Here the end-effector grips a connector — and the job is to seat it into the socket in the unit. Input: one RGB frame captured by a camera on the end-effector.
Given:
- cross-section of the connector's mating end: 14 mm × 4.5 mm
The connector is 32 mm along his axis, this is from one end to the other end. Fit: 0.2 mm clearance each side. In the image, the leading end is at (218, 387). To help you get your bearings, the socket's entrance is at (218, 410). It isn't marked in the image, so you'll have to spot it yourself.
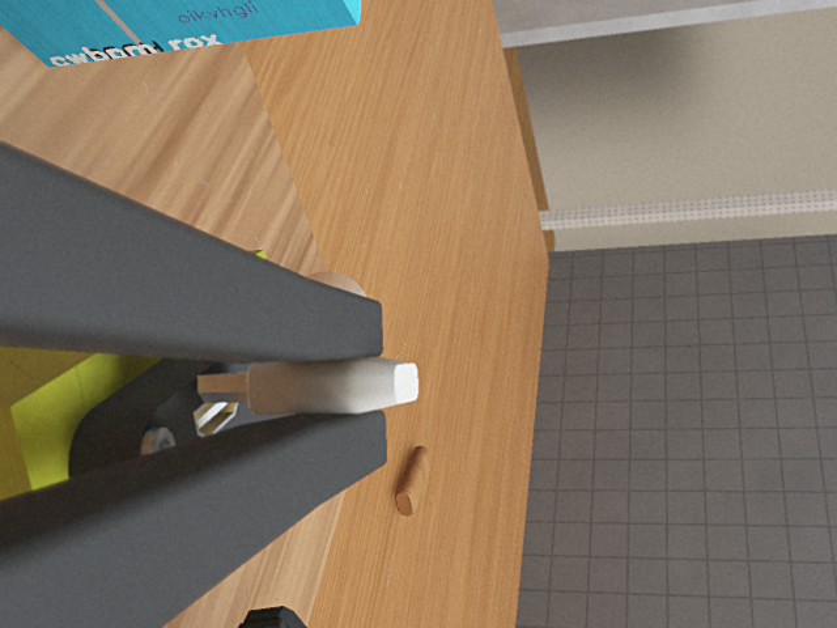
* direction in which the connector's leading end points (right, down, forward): [-0.96, 0.04, 0.28]
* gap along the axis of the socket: 2.1 mm
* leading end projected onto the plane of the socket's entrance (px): (206, 388)
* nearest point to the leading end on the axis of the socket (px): (229, 410)
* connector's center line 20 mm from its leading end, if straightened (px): (332, 384)

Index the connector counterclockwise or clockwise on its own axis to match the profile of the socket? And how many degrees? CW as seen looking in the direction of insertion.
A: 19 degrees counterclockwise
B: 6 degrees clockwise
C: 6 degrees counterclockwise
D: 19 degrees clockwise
A

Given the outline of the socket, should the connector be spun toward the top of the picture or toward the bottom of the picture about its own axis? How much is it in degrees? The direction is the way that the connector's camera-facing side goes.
down, 19 degrees

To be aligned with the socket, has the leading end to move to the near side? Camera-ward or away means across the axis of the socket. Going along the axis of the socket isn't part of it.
no
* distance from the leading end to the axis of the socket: 5.4 mm
